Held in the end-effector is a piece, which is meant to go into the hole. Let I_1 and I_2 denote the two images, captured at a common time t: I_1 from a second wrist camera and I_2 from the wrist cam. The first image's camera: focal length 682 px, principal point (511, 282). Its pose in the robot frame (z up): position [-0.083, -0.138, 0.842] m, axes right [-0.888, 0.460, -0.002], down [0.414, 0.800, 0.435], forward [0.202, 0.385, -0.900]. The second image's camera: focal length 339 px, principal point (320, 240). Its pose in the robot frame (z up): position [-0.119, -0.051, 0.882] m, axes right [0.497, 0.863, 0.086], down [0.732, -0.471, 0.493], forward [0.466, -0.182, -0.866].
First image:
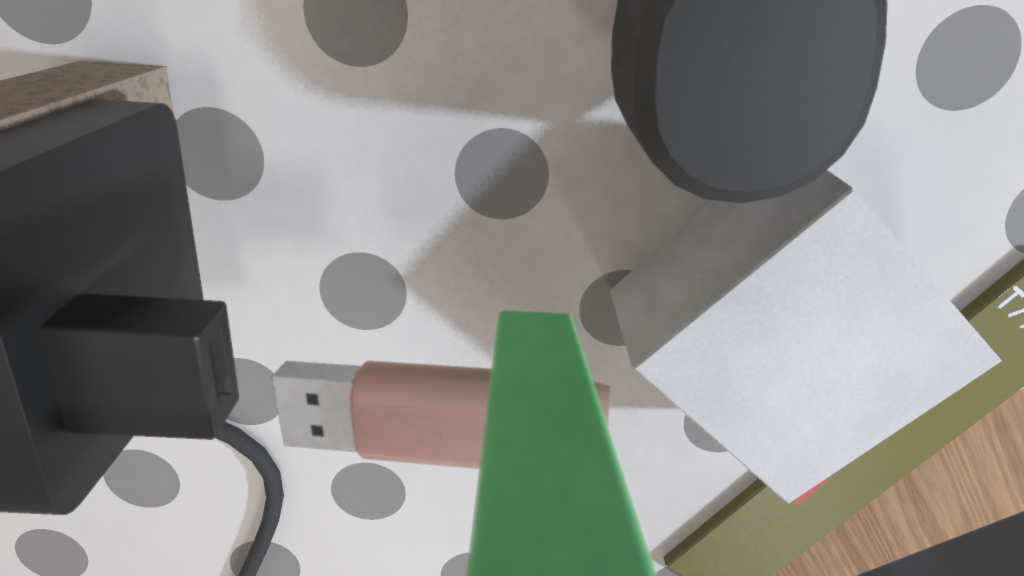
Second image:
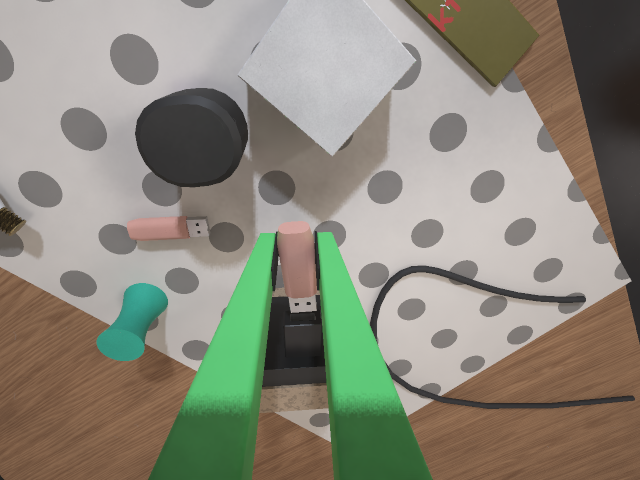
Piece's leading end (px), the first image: (284, 403)
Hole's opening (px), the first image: (220, 370)
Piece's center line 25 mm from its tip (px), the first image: (452, 416)
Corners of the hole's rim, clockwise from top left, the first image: (221, 326), (231, 394), (219, 413), (208, 343)
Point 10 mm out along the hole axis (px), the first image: (286, 373)
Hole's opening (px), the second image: (302, 317)
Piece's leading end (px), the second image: (303, 308)
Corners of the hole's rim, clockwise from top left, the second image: (289, 314), (314, 313), (315, 320), (289, 321)
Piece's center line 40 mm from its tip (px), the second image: (295, 240)
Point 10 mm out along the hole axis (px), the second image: (302, 301)
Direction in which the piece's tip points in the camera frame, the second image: [0.05, 0.78, 0.62]
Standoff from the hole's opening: 11.8 mm
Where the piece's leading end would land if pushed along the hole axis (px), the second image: (303, 327)
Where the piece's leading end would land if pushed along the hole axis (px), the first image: (201, 399)

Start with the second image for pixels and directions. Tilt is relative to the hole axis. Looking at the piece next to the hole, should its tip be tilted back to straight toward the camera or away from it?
Its tip should be tilted back toward the camera.

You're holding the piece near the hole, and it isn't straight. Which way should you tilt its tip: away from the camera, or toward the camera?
toward

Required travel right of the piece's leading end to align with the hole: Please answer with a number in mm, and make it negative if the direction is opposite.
-0.6

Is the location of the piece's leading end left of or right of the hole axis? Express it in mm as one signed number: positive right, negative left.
+0.6

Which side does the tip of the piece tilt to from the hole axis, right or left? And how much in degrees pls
Right, 4°

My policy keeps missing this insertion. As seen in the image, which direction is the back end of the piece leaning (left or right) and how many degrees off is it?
Left, 4 degrees

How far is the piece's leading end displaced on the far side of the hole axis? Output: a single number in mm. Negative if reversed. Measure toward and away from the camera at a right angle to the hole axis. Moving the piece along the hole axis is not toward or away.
-7.1

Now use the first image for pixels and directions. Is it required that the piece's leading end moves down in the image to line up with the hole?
No

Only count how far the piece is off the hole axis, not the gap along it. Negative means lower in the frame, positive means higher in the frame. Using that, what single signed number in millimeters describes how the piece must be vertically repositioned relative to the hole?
+4.4 mm

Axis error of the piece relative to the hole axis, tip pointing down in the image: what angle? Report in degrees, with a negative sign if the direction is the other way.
-1

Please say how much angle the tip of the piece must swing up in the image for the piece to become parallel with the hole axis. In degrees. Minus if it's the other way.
-1

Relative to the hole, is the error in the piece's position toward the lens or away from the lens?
Toward the lens

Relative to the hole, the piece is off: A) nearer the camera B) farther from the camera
A

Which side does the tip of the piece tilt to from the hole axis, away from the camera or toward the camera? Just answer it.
Away

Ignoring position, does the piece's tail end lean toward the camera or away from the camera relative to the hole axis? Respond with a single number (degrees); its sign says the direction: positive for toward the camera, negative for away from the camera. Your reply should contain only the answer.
+9
